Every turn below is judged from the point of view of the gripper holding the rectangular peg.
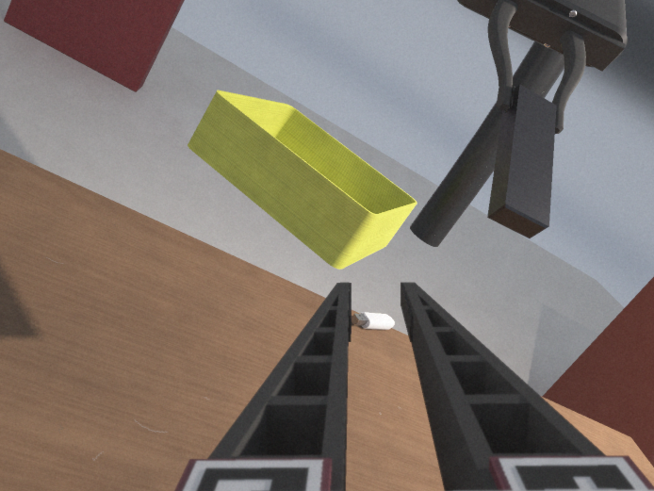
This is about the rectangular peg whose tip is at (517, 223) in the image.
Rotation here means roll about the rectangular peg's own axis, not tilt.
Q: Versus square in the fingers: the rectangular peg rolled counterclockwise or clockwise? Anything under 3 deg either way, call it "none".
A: Counterclockwise
